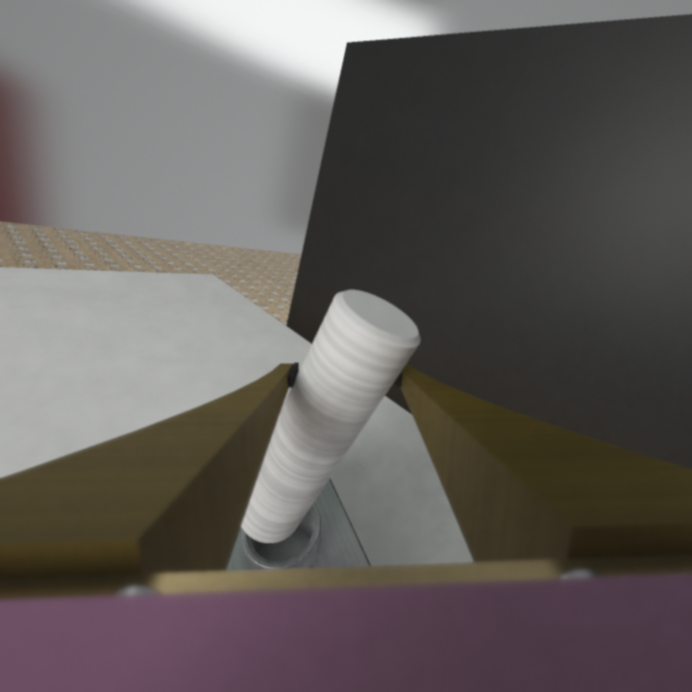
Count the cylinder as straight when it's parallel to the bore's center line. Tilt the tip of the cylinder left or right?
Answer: Right

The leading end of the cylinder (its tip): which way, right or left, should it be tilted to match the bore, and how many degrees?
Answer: Right, 21°

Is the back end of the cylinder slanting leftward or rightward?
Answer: It slants rightward.

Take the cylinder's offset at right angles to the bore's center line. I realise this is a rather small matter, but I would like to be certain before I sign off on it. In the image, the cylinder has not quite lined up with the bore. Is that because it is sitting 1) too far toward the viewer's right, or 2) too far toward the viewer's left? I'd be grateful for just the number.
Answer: 2

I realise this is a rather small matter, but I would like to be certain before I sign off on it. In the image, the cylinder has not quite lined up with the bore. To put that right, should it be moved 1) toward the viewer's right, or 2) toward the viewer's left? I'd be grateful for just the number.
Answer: 1
